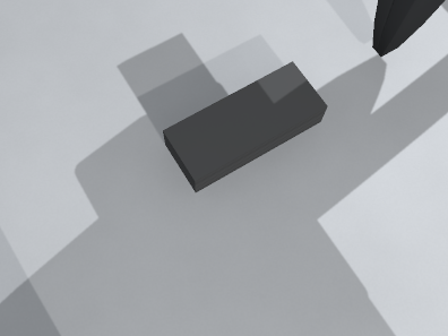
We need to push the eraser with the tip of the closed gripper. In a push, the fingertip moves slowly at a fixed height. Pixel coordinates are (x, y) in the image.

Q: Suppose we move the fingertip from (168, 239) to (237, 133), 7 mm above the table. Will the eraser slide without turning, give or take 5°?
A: No
